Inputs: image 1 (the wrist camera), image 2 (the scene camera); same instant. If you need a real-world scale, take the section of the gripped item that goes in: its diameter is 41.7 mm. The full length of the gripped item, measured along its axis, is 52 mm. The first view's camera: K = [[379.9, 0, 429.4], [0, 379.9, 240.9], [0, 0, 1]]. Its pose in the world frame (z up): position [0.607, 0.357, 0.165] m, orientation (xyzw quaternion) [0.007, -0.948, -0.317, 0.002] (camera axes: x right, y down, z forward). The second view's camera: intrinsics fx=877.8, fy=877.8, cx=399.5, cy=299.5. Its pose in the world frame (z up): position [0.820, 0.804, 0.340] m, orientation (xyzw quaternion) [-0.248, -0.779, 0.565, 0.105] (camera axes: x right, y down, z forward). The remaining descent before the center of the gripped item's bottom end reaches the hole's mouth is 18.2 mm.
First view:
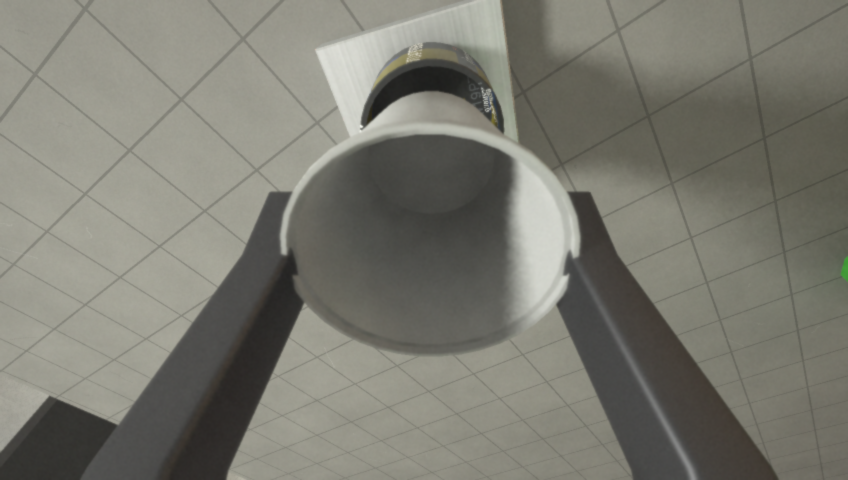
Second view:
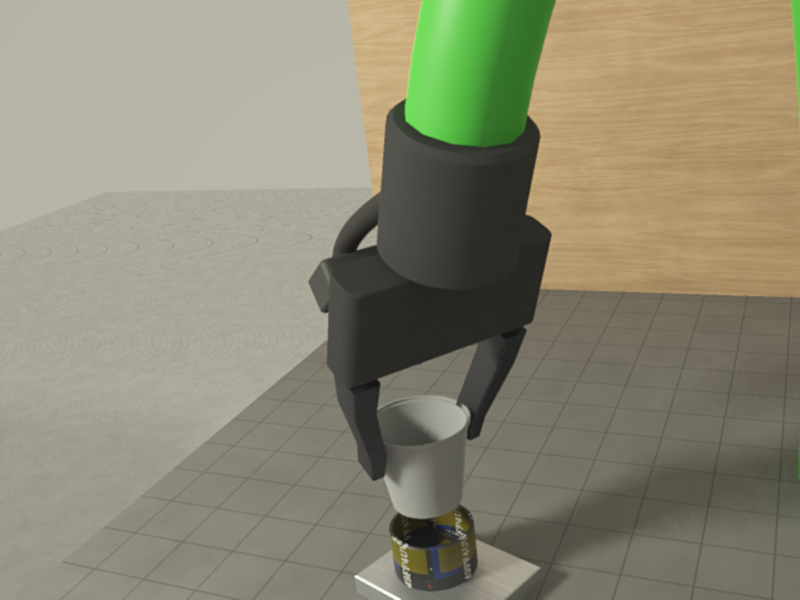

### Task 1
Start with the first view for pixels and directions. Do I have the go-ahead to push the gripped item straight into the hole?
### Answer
Yes. It's lined up and straight, so guide it straight in.
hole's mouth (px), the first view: (432, 136)
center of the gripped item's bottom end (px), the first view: (431, 159)
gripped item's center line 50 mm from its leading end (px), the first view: (429, 259)
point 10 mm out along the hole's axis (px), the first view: (432, 148)
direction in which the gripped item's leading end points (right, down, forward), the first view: [0.01, -0.60, 0.80]
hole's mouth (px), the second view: (431, 523)
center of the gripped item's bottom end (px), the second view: (427, 497)
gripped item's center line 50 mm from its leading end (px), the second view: (417, 423)
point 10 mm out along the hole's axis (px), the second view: (429, 509)
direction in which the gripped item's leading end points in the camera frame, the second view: [0.12, 0.93, 0.34]
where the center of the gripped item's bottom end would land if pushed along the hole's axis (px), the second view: (430, 523)
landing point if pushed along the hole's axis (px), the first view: (431, 137)
